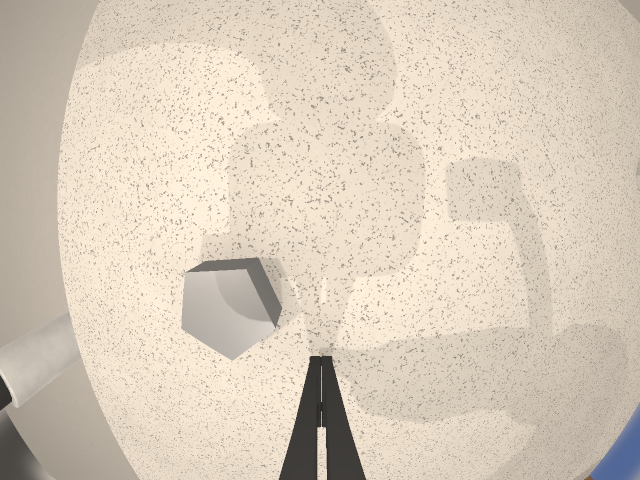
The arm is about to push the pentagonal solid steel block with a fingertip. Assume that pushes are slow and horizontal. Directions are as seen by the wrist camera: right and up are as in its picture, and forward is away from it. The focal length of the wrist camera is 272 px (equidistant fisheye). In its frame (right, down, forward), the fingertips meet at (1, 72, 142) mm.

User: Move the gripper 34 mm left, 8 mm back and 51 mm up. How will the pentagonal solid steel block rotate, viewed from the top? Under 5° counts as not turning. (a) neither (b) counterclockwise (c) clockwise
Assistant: b

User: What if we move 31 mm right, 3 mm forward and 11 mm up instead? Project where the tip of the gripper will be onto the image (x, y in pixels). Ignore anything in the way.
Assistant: (376, 345)

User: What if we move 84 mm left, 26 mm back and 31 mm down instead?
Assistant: (174, 419)
